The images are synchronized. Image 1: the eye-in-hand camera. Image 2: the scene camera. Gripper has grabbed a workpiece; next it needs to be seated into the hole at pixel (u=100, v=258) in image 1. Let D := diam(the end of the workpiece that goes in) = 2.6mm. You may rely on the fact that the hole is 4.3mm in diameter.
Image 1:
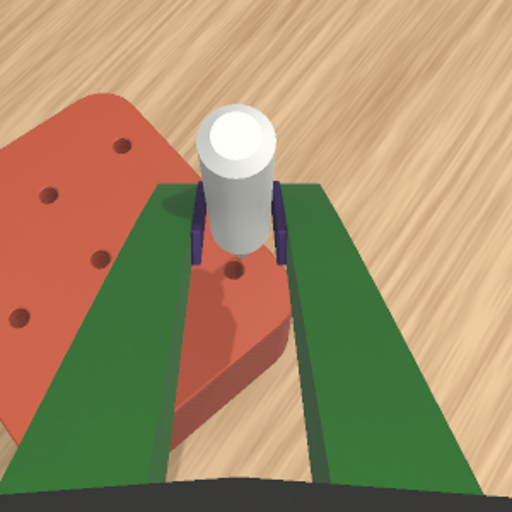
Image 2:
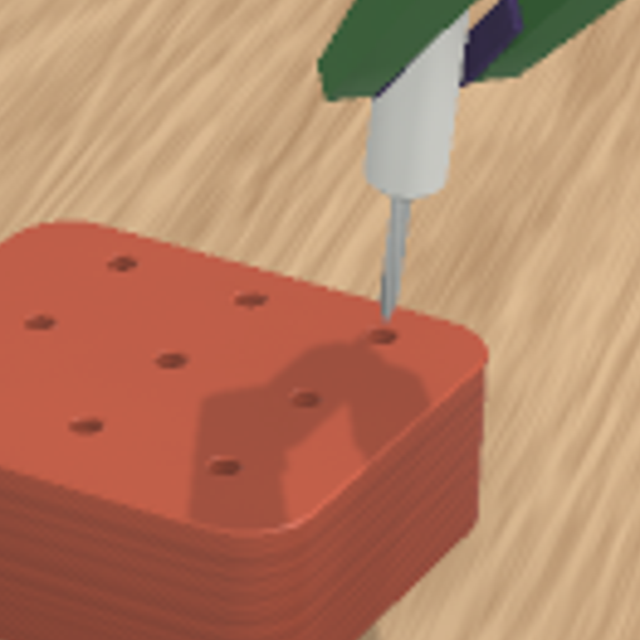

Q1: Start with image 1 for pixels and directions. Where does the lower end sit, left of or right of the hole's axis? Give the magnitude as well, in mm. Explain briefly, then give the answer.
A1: Lower end at (241,256), hole at (100,258)
Gap along the axis ≈ 0.2 mm
Pushed straight in, it lands at (241,257)
Its miss has a component of 140.0 px right
Scale that way ≈ 4.66 px/mm
Offset = 140.0 / 4.66 = 30.0 mm
So: Right, 30.0 mm
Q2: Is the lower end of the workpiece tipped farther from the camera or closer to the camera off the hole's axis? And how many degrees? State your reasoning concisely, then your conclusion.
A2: Lower end at (241,256)
50 mm back along its center line: (238,184)
If it were straight, that would be at (242,130)
The difference has a component of 49.5 px closer to the camera
At about 5.28 px/mm, that's 49.5 / 5.28 = 9.4 mm
Its back end leans asin(9.4 / 50) = 11° that way, so its lower end points farther from the camera
So: Farther, 11°
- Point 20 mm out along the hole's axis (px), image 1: (86,216)
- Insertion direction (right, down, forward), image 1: [0.00, 0.55, 0.83]
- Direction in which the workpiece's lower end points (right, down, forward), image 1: [0.01, 0.38, 0.92]
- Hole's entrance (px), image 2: (170,359)
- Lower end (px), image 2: (385,322)
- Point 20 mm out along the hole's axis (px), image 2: (175,223)
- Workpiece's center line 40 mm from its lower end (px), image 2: (417,83)
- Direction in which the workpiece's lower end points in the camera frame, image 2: [-0.15, 0.88, 0.45]
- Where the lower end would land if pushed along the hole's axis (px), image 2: (385,323)
